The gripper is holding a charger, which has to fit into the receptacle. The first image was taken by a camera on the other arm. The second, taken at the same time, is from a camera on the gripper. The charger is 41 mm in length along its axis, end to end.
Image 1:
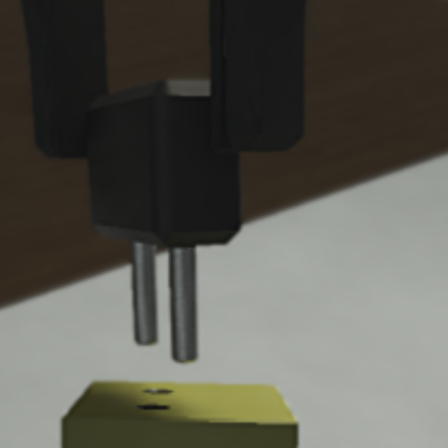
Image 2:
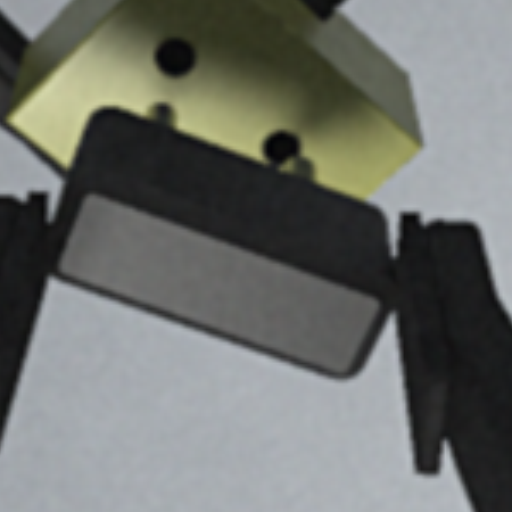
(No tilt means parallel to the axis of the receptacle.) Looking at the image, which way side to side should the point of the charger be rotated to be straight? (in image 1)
Left
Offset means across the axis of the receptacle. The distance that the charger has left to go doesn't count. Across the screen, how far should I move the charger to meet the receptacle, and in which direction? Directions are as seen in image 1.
1.4 mm to the left
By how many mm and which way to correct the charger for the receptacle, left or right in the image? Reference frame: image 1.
1.4 mm left
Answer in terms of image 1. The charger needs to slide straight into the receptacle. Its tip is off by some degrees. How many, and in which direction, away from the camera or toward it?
4 degrees, away from the camera.
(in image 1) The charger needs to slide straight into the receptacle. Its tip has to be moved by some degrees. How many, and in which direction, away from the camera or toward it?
4 degrees, toward the camera.
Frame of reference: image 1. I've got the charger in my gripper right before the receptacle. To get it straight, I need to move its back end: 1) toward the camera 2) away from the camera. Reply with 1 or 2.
2
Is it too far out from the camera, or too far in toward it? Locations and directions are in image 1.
Too far out from the camera, 1.5 mm.
